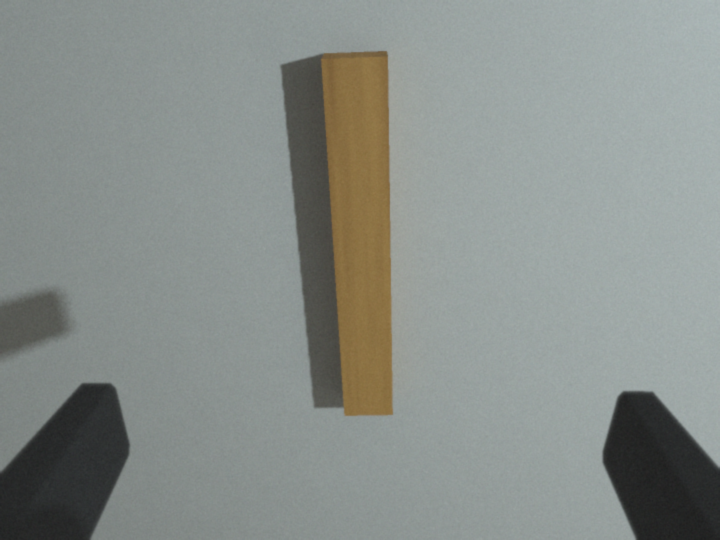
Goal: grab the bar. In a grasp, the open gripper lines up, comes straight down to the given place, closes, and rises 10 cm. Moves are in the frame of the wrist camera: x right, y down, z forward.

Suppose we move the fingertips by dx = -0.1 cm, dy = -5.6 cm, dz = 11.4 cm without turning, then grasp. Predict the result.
It's held firmly, and lifts cleanly.

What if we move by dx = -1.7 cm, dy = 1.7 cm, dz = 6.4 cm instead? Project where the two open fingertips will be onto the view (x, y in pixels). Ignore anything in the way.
[154, 419] and [453, 423]

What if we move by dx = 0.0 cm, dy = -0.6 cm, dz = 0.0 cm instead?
[123, 381] and [609, 388]

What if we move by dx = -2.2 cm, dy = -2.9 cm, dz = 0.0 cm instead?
[2, 255] and [487, 261]
